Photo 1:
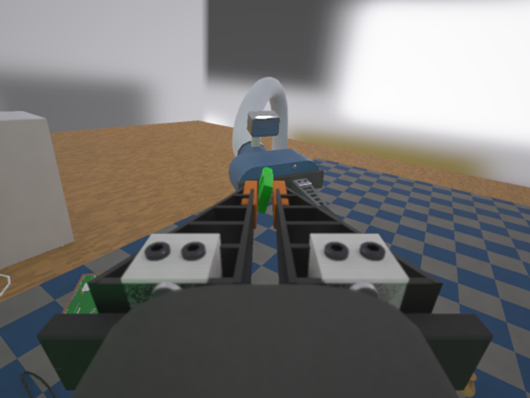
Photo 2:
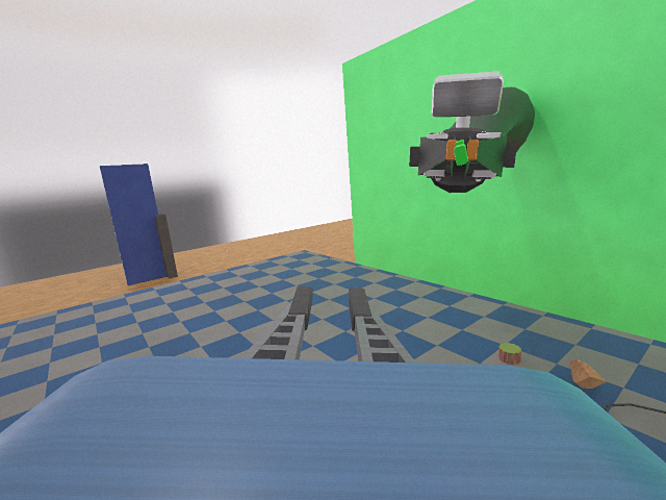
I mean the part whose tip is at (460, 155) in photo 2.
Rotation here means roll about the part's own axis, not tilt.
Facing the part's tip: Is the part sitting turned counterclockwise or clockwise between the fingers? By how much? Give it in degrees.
Counterclockwise, 16°
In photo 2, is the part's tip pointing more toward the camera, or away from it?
Toward
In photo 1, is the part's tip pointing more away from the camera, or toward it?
Away
